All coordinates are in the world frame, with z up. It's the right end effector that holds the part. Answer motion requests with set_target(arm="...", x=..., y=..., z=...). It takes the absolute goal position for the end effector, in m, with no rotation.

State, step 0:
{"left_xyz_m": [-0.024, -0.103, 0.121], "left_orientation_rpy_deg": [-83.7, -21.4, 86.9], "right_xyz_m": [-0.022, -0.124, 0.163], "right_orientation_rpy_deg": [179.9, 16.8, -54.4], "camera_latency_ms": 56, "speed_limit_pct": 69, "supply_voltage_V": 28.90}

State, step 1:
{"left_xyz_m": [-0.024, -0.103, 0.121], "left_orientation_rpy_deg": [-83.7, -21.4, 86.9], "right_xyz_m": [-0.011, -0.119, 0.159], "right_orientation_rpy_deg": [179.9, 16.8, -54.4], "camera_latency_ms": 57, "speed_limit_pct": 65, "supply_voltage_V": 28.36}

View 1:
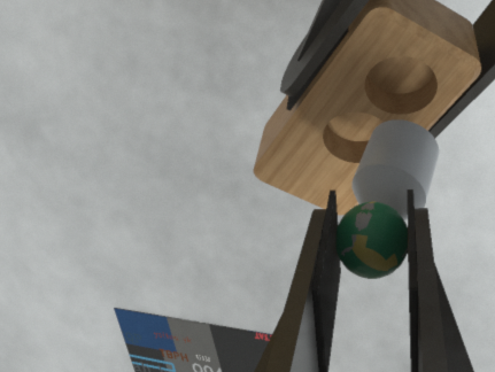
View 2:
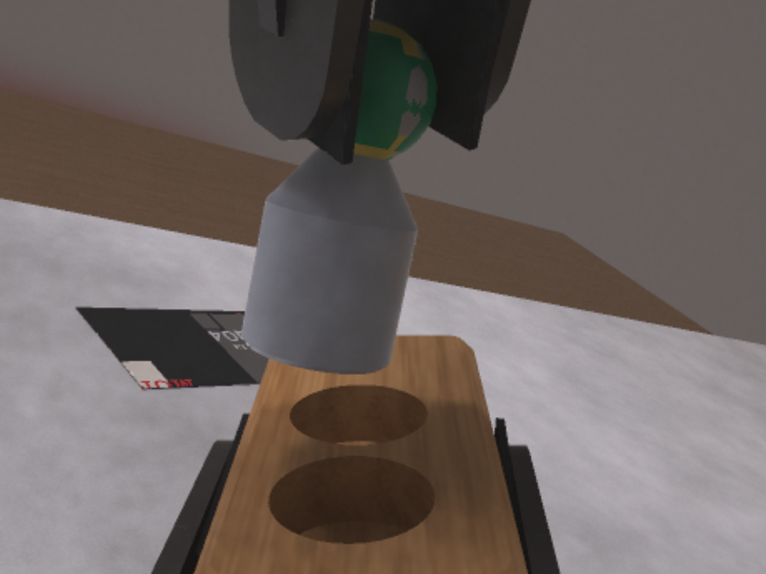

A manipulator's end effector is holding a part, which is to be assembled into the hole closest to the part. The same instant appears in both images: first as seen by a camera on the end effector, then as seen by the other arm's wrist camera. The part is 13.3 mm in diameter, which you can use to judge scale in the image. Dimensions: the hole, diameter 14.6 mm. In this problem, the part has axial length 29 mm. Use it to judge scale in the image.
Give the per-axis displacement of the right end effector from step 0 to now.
[0.011, 0.005, -0.004]
